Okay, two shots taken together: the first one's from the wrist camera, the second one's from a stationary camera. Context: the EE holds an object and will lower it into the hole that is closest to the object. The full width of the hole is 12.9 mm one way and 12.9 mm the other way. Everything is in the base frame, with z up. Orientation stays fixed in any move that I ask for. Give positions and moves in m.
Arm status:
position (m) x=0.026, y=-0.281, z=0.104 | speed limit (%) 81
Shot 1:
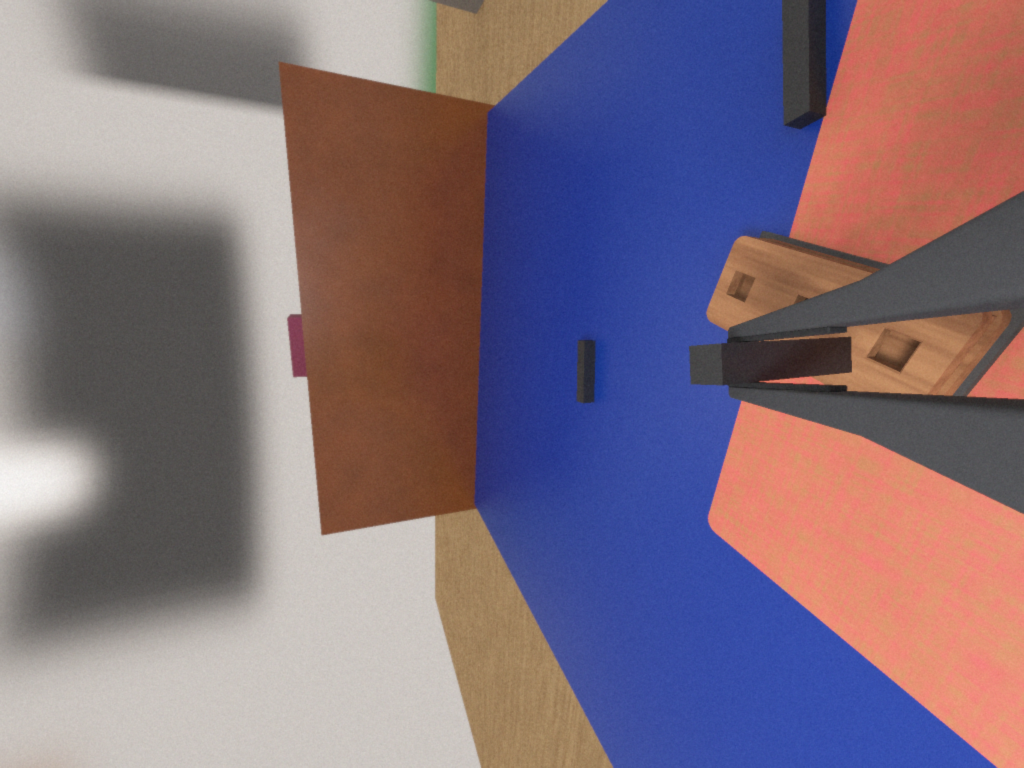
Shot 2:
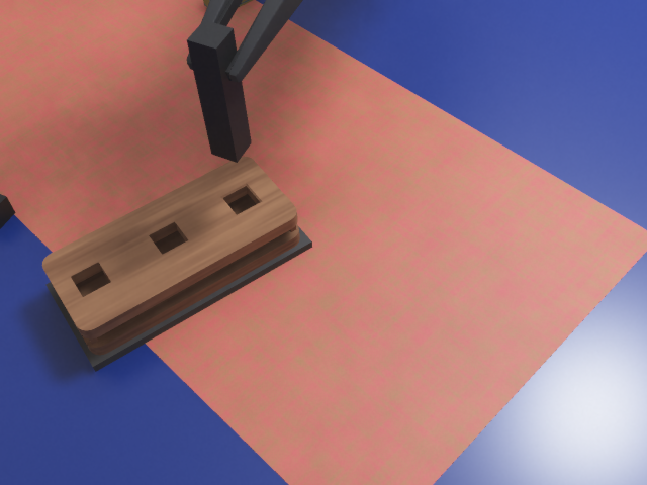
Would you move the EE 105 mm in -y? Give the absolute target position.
x=0.026, y=-0.386, z=0.104
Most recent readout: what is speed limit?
81%
